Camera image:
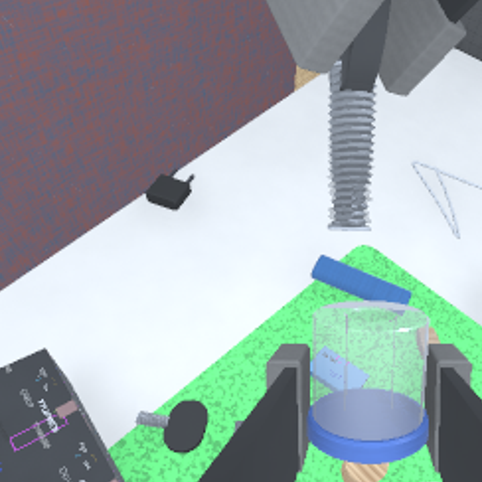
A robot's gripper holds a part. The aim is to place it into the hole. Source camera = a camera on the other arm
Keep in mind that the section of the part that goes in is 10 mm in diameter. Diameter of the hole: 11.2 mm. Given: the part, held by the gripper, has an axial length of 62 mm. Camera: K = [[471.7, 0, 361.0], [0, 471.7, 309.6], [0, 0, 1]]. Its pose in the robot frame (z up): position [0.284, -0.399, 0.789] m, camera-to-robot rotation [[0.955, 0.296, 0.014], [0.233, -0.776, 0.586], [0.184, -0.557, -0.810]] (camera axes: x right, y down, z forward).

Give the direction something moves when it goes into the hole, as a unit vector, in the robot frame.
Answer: [0.27, -0.61, -0.75]

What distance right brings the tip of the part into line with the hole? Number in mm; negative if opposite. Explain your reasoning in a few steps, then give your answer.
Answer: Tip at x=349, y=229, hole at x=371, y=313
Gap along the axis ≈ 18.3 mm
Pushed straight in, it lands at x=347, y=310
Its miss has a component of 23.5 px left
Scale that way ≈ 4.43 px/mm
Offset = 23.5 / 4.43 = 5.3 mm
So: 5.3

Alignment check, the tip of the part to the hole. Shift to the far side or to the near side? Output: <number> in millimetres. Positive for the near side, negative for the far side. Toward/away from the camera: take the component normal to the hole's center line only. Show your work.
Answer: Tip at x=349, y=229, hole at x=371, y=313
Gap along the axis ≈ 18.3 mm
Pushed straight in, it lands at x=347, y=310
Its miss has a component of 2.4 px to the far side
Scale that way ≈ 1.14 px/mm
Offset = 2.4 / 1.14 = 2.1 mm
So: 2.1

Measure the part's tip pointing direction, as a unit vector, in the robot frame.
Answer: [0.26, -0.64, -0.72]

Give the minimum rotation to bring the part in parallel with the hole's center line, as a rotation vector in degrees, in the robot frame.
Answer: [2, 0, 1]
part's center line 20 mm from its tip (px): x=351, y=132
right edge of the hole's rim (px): x=395, y=314
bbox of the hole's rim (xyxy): [346, 307, 395, 320]
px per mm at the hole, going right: 4.5
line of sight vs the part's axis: 87 degrees
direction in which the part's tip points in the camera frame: [-0.03, 0.98, 0.21]
